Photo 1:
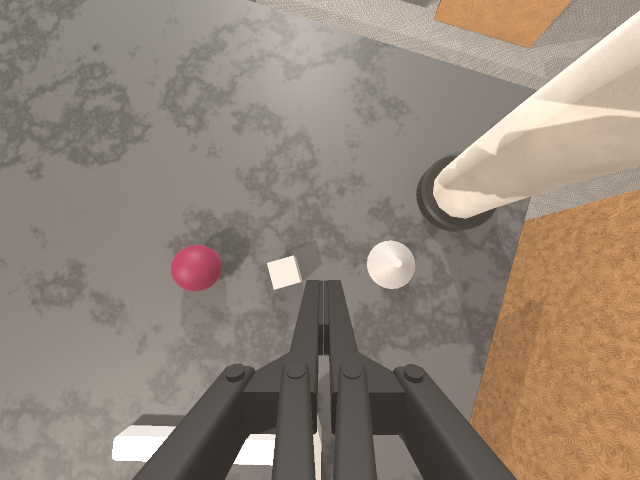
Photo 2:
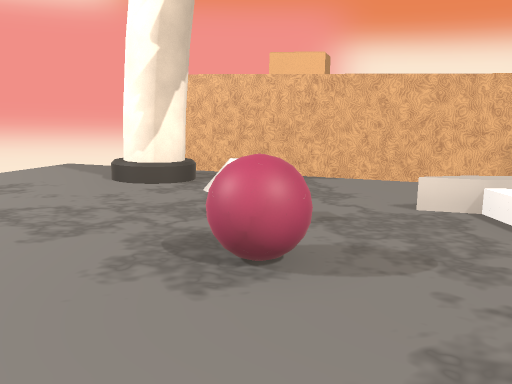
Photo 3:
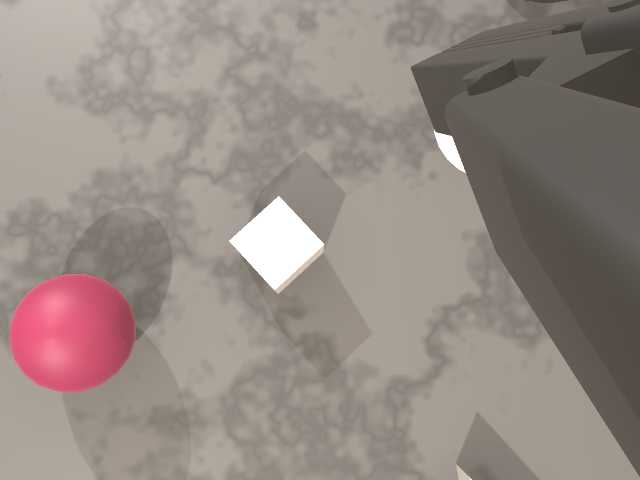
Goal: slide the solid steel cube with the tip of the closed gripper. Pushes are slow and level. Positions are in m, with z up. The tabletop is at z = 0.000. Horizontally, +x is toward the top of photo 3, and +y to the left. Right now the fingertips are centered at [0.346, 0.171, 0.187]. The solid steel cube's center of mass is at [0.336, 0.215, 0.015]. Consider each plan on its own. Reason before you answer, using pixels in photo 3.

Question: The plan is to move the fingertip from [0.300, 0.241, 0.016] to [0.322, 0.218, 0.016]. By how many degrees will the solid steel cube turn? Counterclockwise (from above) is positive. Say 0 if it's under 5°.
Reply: Center of mass: [278, 246]
Path: [221, 325] to [272, 278]
Looking along the push, its line passes 0.009 m right of the center of mass.
Pushing on the right turns it counterclockwise.
Answer: 16

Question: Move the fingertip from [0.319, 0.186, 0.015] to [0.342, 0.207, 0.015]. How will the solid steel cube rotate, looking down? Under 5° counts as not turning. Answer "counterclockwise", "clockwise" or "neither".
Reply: Center of mass: [278, 246]
Path: [341, 283] to [296, 234]
Looking along the push, its line passes 0.010 m right of the center of mass.
Pushing on the right turns it counterclockwise.
Answer: counterclockwise
